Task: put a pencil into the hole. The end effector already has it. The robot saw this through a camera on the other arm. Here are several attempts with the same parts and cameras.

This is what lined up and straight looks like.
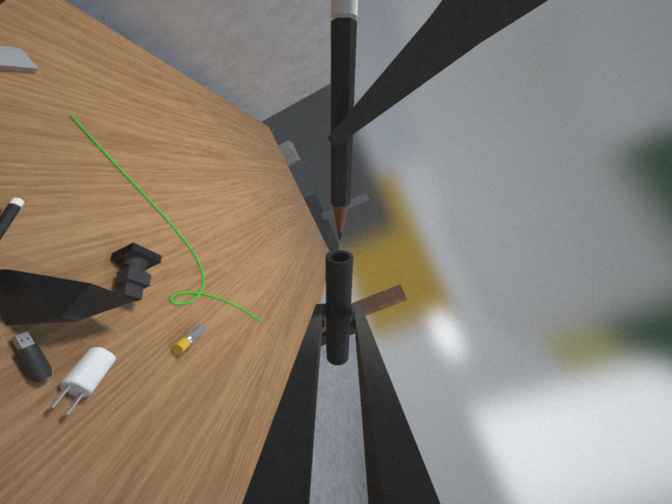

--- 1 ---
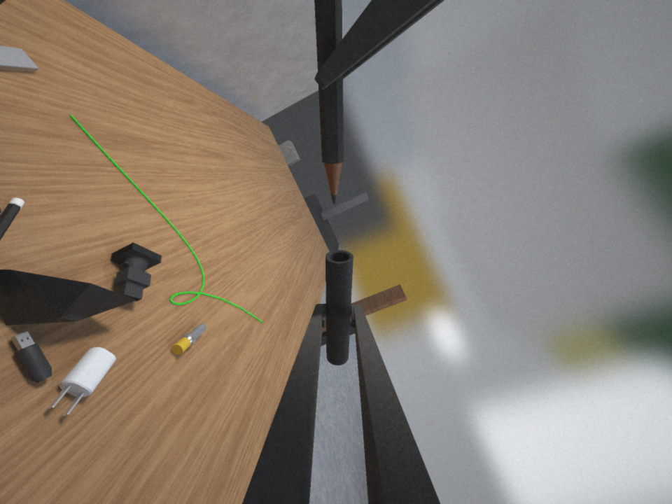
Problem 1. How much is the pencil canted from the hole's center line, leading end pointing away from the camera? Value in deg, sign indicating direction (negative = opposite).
0
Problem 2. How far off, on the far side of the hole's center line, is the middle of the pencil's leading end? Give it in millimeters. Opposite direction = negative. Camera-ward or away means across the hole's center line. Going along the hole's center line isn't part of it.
-2.5
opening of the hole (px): (339, 256)

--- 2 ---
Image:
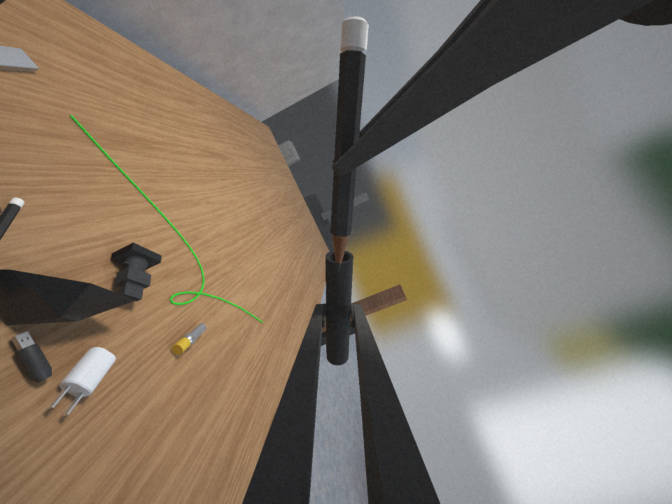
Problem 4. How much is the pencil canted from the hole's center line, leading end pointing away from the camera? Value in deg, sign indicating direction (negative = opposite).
-7
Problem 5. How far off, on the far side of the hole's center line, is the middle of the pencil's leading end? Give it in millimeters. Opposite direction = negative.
-13.2
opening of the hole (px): (339, 256)

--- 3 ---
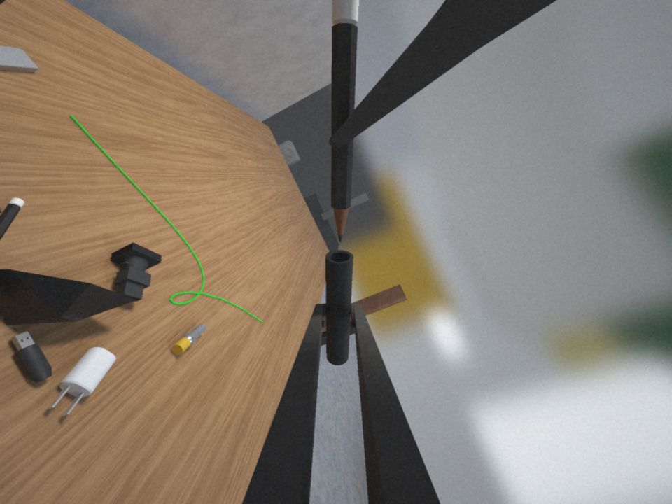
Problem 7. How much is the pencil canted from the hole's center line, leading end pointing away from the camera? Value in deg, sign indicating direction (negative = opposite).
0
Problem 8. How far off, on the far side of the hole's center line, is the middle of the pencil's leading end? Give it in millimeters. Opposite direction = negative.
0.2
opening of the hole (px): (339, 256)

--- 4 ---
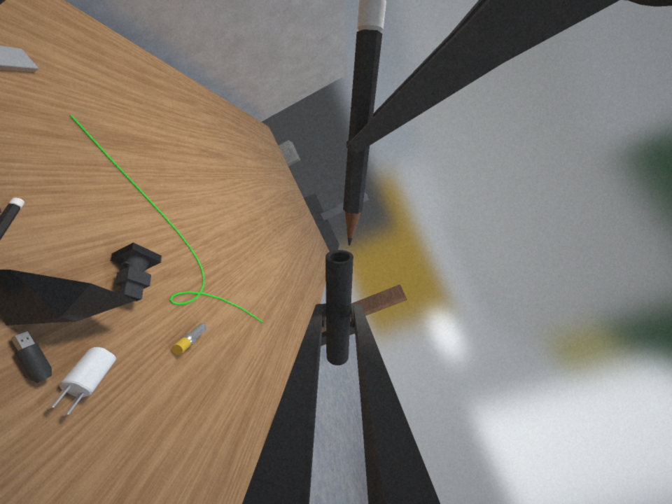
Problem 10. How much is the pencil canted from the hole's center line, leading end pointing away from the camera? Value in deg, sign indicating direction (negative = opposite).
0
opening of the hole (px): (339, 256)

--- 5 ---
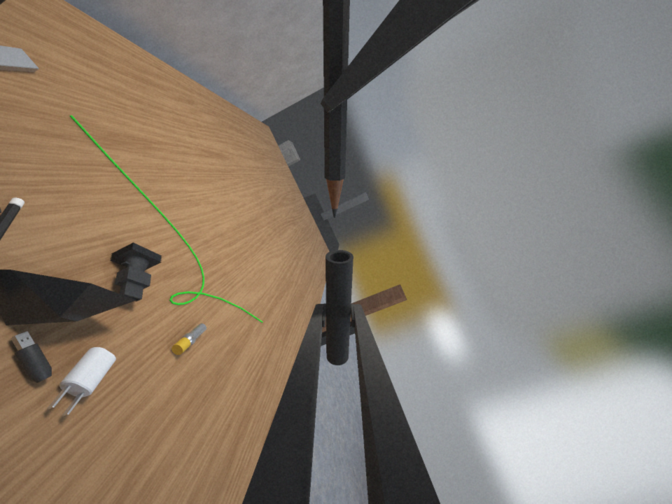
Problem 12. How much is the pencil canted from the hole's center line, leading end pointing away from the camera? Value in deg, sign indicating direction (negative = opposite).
0
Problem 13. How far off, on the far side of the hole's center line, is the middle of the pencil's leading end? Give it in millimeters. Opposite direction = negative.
-0.1
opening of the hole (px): (339, 256)

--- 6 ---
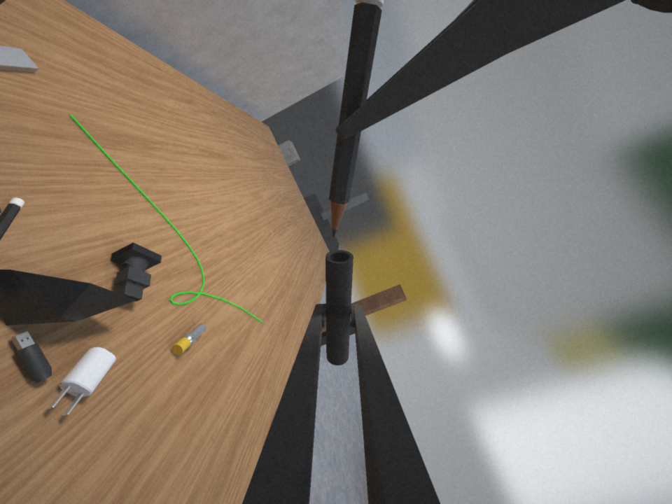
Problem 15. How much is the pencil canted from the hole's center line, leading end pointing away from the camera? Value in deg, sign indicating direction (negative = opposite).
1
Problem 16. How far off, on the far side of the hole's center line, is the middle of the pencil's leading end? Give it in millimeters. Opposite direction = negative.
-3.0
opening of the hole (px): (339, 256)

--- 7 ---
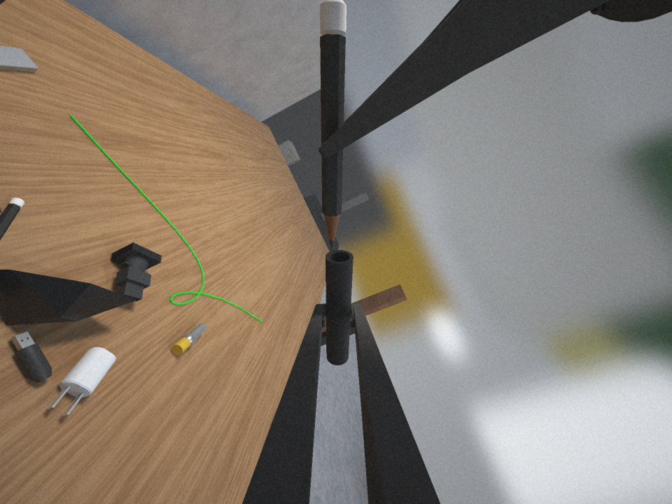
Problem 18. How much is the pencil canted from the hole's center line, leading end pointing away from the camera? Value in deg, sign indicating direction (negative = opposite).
0
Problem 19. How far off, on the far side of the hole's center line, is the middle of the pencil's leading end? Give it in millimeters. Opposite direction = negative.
0.0
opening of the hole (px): (339, 256)
